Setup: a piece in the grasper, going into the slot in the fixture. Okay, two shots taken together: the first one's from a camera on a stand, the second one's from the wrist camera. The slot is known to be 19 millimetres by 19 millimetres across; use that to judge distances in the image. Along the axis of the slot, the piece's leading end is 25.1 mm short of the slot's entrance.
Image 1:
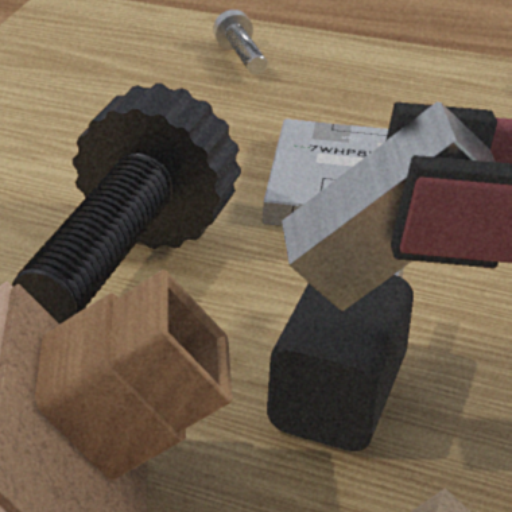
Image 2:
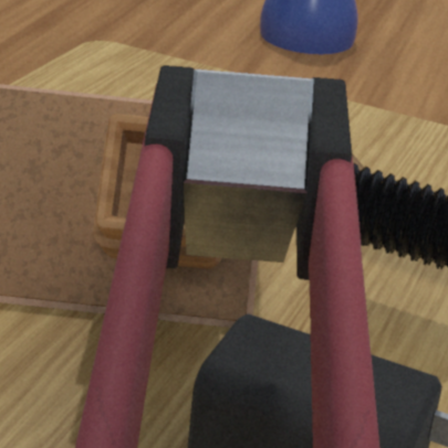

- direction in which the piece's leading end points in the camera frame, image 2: [-0.02, 0.32, 0.95]
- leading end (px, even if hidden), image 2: [238, 212]
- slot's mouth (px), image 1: [197, 333]
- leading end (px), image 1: [310, 266]
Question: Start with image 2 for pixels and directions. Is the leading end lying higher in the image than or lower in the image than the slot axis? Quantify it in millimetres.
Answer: 12.2 mm lower
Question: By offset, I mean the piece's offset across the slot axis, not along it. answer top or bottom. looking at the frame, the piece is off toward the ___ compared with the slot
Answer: bottom
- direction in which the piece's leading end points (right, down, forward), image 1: [-0.66, 0.61, 0.43]
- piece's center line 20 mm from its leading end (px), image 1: [378, 216]
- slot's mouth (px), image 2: [160, 175]
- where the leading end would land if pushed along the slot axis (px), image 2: [236, 232]
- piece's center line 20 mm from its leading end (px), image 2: [242, 181]
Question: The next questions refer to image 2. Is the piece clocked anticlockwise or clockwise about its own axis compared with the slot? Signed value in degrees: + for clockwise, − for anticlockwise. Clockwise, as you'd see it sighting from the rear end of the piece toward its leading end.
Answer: -1.4
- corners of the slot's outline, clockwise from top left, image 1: [171, 282], [221, 335], [224, 387], [171, 331]
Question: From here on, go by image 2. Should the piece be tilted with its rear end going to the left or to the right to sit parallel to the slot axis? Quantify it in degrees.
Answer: 0.8° left
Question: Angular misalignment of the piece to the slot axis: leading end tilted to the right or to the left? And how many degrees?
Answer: 0.8° left
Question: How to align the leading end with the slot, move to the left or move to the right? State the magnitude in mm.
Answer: 15.9 mm left
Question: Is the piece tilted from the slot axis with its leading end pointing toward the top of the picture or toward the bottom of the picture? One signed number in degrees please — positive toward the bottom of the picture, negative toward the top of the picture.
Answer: +5.9
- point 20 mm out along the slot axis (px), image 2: [155, 155]
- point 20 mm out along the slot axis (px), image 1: [270, 290]
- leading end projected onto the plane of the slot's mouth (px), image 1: [222, 318]
